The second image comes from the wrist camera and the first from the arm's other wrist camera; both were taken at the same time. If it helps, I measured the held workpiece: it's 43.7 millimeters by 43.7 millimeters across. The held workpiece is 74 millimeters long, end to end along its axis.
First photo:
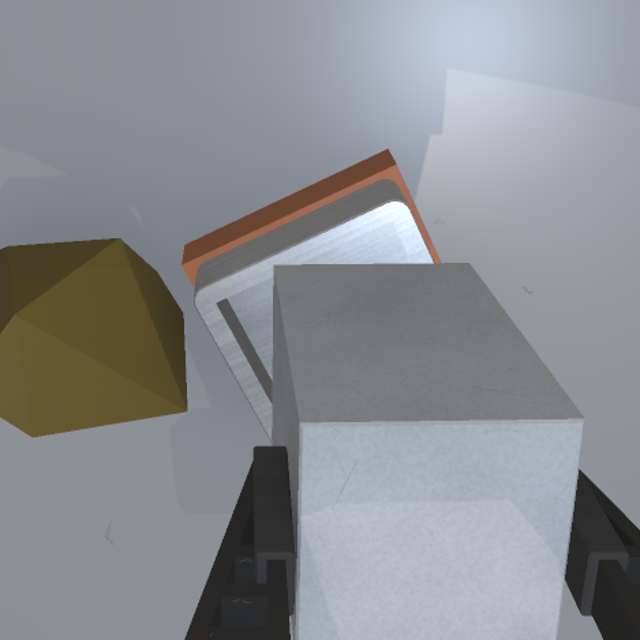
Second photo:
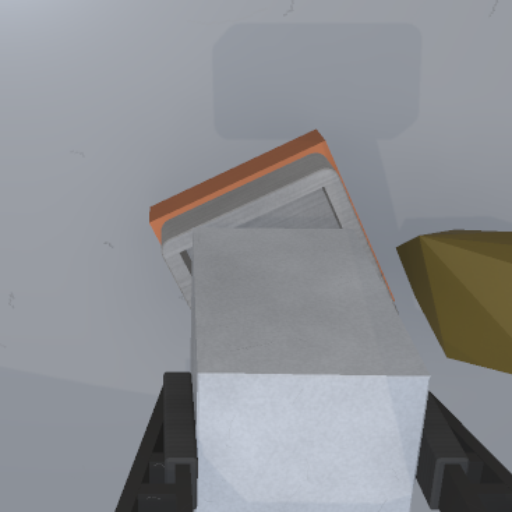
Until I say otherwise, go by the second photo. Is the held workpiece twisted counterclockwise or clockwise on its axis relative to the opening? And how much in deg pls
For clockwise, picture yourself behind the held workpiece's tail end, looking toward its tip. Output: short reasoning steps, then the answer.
Across its tip, its midline runs from (193, 298) to (344, 300)
Matched to the opening, that would run from (200, 327) to (339, 269)
So it's rolled about 26° clockwise
Final answer: 26 deg clockwise
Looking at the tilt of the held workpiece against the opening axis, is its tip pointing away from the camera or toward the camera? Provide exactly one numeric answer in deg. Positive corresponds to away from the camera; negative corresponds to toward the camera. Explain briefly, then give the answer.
Tip at (268, 299)
50 mm back along its center line: (290, 400)
If it were straight, that would be at (296, 394)
The difference has a component of 4.2 px away from the camera
At about 3.82 px/mm, that's 4.2 / 3.82 = 1.1 mm
Its tail end leans asin(1.1 / 50) = 1° that way, so its tip points toward the camera
Final answer: -1
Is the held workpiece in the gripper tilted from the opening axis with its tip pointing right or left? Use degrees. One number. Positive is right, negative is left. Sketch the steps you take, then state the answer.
Tip at (268, 299)
50 mm back along its center line: (290, 400)
If it were straight, that would be at (296, 394)
The difference has a component of 7.3 px left
At about 4.45 px/mm, that's 7.3 / 4.45 = 1.6 mm
Its tail end leans asin(1.6 / 50) = 2° that way, so its tip points right
Final answer: 2
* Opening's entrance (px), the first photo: (342, 342)
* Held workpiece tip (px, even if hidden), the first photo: (367, 352)
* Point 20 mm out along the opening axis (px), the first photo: (351, 381)
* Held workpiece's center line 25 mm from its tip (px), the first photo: (384, 402)
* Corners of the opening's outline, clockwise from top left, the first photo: (215, 303), (392, 221), (466, 379), (297, 451)
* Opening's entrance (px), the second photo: (281, 285)
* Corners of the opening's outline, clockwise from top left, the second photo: (179, 252), (324, 186), (381, 316), (243, 375)
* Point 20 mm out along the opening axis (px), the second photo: (292, 315)
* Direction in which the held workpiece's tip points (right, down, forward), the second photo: [0.03, -0.38, 0.93]
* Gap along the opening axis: 7.7 mm
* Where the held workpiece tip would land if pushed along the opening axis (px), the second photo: (265, 287)
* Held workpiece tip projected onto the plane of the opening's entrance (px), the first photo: (363, 338)
